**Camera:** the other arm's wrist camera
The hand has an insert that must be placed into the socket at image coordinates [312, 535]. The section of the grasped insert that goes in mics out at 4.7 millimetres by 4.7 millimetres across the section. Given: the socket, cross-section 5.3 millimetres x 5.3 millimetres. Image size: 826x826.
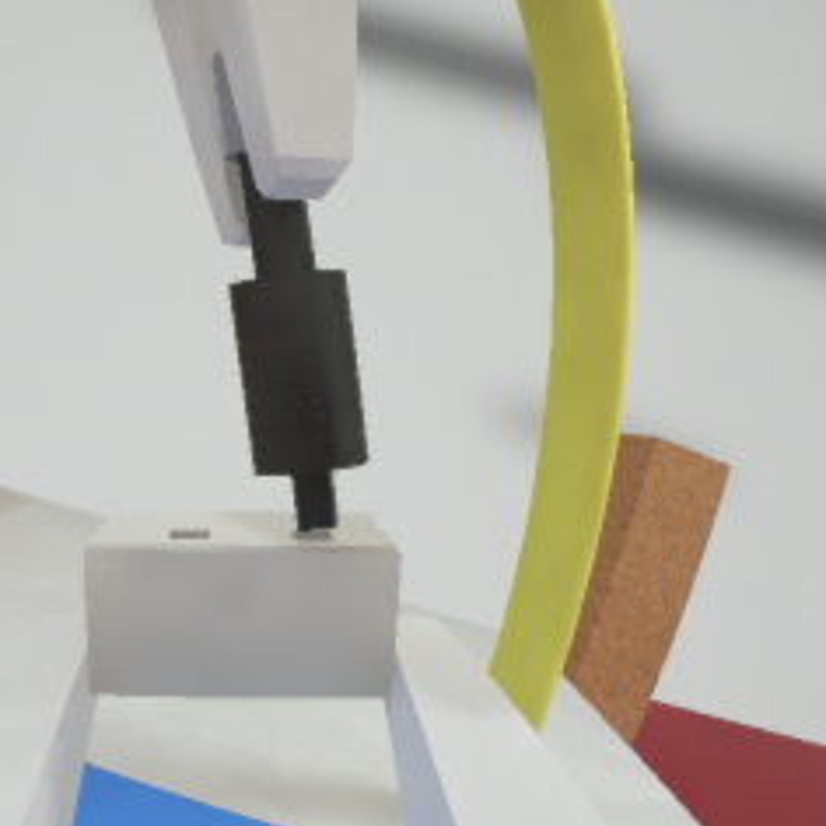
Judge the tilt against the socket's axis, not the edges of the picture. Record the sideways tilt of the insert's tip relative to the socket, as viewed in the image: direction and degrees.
Right, 8°

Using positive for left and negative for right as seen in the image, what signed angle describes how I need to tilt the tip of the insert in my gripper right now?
8°

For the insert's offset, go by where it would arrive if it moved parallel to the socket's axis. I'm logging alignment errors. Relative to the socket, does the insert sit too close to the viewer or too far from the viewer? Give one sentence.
It sits too close to the viewer.

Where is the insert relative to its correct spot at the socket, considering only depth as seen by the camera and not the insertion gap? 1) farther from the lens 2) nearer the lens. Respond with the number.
2

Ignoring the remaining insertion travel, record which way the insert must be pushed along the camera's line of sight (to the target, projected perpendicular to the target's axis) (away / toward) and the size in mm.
Away, 6.9 mm

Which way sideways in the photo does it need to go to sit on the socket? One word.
left
